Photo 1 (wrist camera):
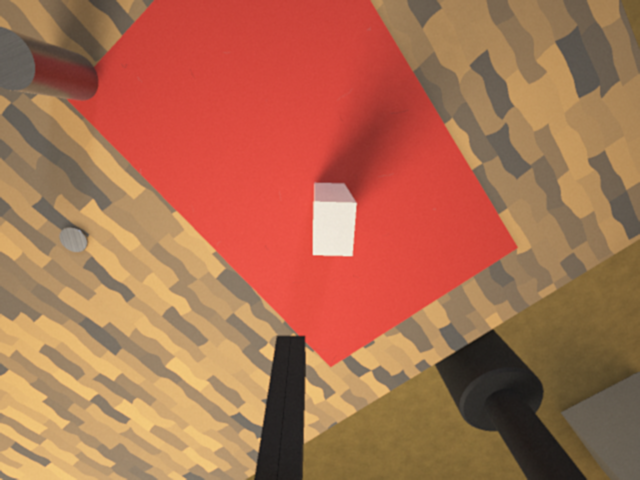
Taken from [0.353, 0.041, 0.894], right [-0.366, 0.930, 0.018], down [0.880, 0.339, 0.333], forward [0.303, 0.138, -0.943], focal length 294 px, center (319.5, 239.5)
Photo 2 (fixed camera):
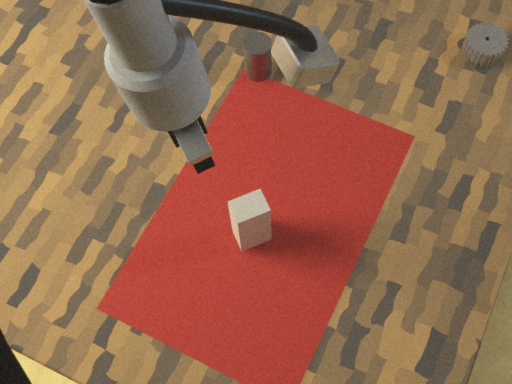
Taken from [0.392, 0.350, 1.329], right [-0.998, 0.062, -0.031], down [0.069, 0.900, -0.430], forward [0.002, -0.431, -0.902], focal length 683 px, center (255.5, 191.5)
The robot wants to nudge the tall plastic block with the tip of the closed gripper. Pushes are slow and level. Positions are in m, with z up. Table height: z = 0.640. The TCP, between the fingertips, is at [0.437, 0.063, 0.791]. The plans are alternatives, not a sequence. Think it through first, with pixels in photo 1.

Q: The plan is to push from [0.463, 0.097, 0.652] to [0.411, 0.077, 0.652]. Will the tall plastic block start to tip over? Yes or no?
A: Center of mass: [330, 214]
Path: [327, 277] to [328, 219]
The push is 0.012 m up, and the edge of the base is 0.018 m past the center of mass.
Tipping takes table friction over about 1.5, and most tables have less.
Answer: No

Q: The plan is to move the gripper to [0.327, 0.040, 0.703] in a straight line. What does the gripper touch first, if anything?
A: Path of the gripper's tip: [291, 349] to [327, 92]
Height above the table: 0.151 m to 0.063 m
Nothing is in the way.
Answer: Nothing
